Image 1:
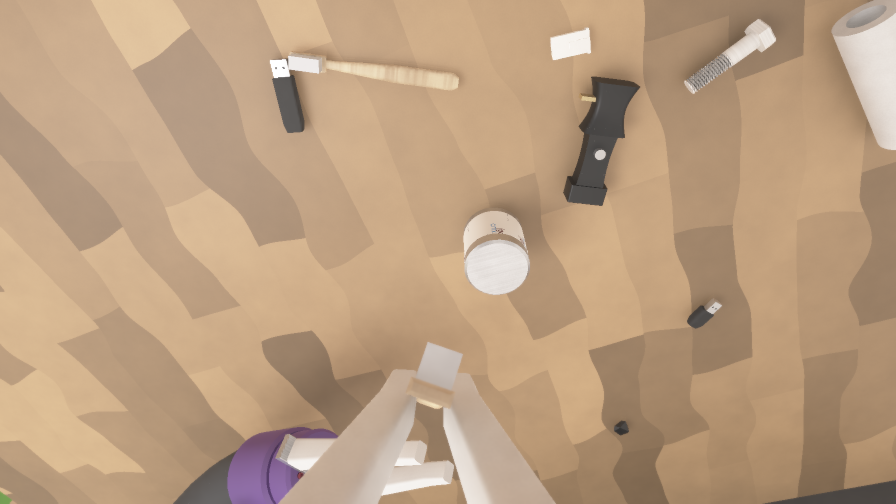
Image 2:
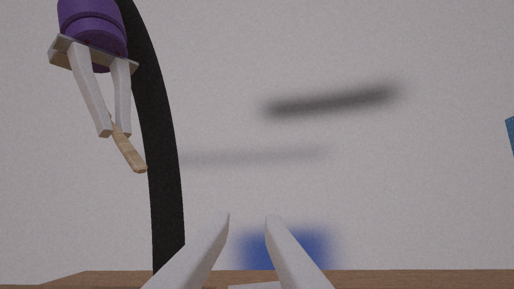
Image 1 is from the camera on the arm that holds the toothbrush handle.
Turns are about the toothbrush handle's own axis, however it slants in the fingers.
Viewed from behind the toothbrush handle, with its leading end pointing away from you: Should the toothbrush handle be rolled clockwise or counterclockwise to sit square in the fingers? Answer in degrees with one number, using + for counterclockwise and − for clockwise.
16
